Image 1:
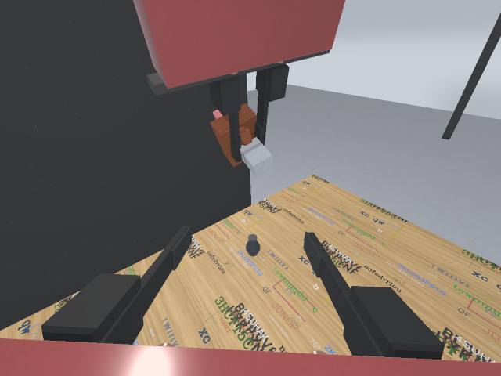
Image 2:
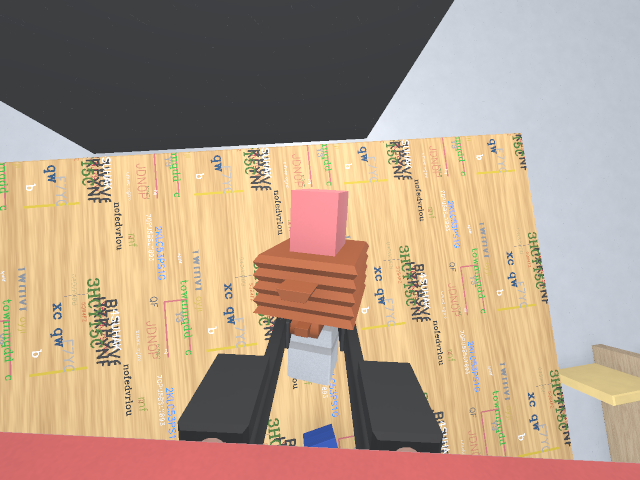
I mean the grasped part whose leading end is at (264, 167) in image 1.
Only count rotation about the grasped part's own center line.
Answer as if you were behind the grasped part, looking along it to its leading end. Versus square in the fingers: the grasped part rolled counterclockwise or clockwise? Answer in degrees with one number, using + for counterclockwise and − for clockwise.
-13.9
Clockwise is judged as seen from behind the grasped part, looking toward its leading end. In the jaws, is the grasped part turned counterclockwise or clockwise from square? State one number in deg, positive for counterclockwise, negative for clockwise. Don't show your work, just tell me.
-13.9
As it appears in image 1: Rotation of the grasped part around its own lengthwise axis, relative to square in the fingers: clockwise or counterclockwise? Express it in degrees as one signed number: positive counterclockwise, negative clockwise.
13.9
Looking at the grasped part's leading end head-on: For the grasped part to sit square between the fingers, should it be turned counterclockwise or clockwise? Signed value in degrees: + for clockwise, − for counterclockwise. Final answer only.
13.9
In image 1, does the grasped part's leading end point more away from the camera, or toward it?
Toward
